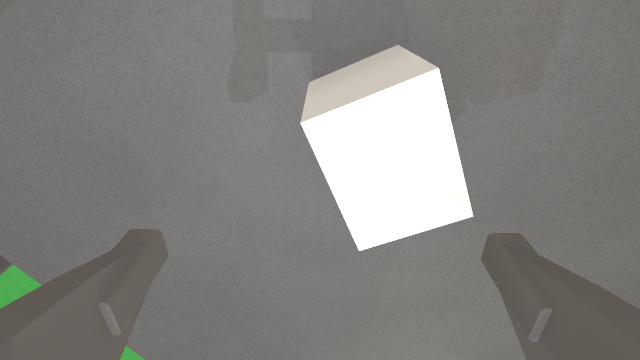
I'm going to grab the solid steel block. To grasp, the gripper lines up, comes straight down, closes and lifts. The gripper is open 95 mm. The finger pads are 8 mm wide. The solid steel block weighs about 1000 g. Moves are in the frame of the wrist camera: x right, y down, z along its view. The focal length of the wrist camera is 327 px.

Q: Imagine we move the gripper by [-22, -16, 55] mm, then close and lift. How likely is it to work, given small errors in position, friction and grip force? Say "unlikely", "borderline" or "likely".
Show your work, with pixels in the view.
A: Open fingertips: [173, 186] and [376, 188]
Their height above the table: 20 mm
Way in: a finger hits the solid steel block at [418, 231].
Answer: unlikely

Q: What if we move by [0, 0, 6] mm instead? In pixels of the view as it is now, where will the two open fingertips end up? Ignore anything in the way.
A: [175, 239] and [473, 242]

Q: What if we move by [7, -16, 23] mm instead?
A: [215, 187] and [472, 189]
